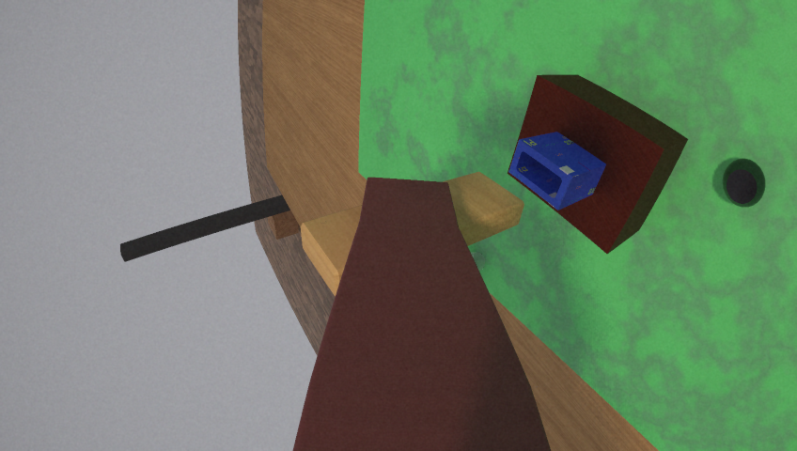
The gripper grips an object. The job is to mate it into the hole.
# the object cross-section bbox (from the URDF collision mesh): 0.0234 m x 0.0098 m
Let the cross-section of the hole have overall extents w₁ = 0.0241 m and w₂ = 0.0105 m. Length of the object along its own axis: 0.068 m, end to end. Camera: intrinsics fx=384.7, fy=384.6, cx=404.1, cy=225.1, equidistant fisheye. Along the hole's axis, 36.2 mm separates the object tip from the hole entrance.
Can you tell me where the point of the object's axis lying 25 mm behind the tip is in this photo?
(445, 215)
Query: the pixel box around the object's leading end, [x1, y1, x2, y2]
[477, 173, 524, 221]
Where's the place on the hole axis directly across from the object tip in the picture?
(479, 193)
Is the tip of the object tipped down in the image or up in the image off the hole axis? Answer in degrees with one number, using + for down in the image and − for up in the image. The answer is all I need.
0.0
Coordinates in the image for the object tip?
(499, 196)
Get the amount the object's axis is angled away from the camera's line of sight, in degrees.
46.1
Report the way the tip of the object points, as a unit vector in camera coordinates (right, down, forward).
[0.83, -0.28, 0.49]
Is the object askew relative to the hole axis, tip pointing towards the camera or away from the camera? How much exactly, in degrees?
0.0°
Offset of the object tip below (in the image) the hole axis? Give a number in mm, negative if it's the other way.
3.5
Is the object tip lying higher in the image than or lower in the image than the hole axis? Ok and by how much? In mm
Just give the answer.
3.5 mm lower
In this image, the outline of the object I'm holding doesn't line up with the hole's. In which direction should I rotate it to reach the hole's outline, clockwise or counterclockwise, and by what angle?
Clockwise, 4.7°.
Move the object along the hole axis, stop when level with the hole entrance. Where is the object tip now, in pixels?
(557, 176)
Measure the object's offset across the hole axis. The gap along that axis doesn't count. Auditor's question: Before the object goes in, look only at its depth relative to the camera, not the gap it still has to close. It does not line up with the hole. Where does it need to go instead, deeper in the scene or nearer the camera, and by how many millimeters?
Deeper in the scene, 9.5 mm
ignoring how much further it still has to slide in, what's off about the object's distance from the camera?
it's too close
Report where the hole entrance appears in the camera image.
(538, 174)
